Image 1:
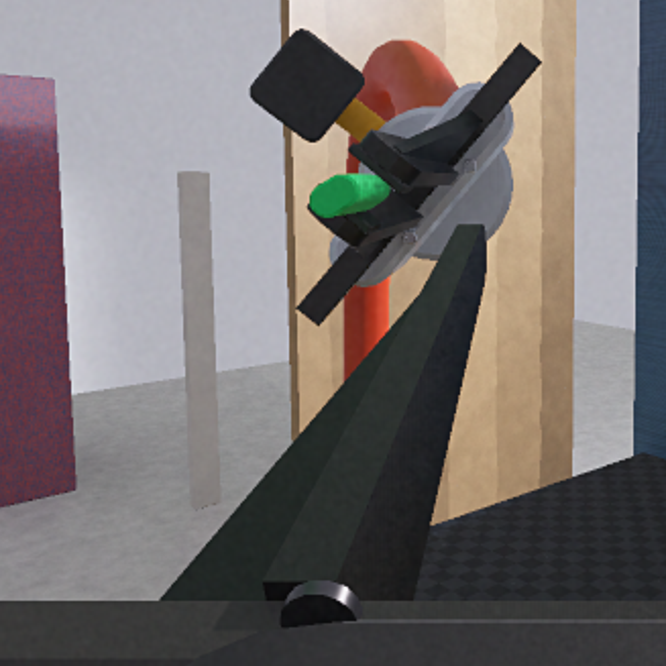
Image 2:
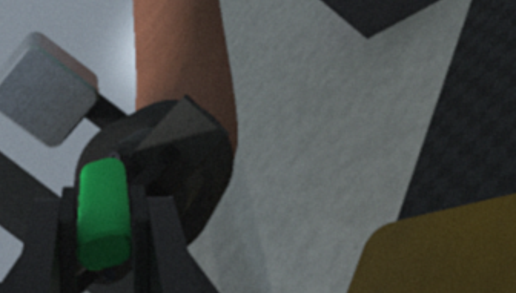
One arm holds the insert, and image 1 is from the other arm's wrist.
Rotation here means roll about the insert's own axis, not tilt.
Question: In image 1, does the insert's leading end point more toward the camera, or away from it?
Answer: Toward

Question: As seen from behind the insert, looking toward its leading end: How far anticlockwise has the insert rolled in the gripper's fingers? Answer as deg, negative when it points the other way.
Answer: +17
